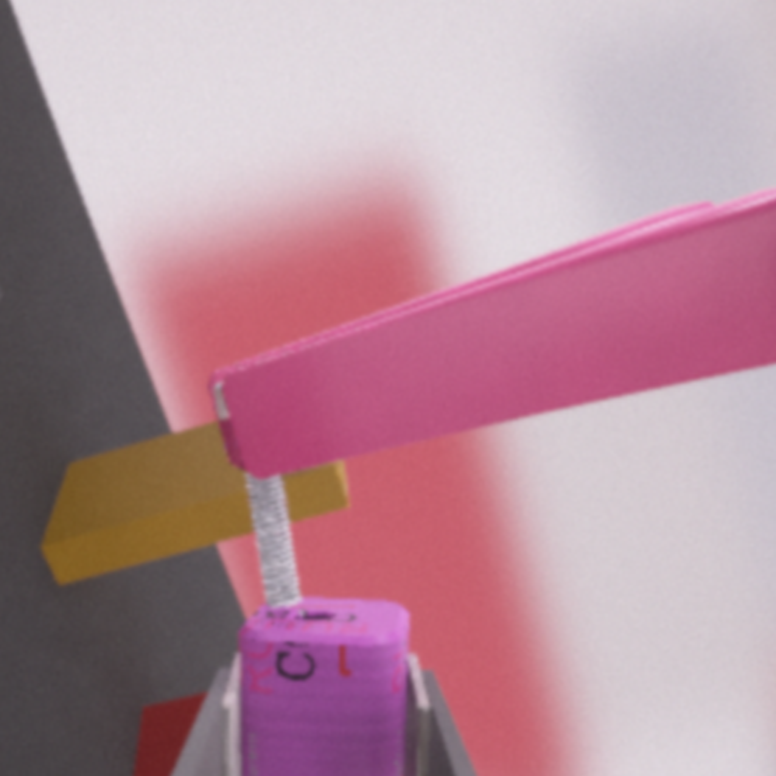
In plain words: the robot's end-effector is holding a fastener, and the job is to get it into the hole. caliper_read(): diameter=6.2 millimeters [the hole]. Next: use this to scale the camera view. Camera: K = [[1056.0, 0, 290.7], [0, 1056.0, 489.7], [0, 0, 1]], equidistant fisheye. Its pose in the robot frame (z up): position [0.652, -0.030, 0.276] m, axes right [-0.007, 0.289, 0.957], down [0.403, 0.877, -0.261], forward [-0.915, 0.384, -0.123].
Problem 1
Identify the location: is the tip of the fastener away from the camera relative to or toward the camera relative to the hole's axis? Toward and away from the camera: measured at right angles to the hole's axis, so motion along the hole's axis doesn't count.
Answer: away

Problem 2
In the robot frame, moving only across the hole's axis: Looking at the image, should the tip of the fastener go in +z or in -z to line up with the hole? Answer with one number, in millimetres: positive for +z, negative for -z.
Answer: +5.0

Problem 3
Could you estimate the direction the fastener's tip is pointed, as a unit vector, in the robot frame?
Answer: [0.27, 0.95, -0.13]

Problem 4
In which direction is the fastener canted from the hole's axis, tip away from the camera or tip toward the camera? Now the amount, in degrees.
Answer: away, 1°

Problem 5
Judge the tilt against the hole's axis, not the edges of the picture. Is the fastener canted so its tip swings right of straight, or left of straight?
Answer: Right

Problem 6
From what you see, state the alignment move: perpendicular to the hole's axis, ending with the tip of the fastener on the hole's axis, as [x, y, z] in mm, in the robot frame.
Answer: [6.0, -0.4, 5.0]

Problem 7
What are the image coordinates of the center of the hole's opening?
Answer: (313, 615)

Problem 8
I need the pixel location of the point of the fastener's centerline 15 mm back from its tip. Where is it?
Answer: (269, 512)

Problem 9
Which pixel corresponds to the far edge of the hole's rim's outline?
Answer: (312, 610)

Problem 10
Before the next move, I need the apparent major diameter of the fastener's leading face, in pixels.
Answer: 35 px

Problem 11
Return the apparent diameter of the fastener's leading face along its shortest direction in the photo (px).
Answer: 8 px

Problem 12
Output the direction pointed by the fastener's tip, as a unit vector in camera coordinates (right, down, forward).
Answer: [0.15, 0.98, 0.13]

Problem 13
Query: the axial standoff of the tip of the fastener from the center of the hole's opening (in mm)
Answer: 0.6 mm

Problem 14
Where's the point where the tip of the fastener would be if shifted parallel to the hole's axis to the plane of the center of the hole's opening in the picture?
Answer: (283, 606)

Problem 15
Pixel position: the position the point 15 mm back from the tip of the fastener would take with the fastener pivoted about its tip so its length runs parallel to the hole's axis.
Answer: (283, 511)
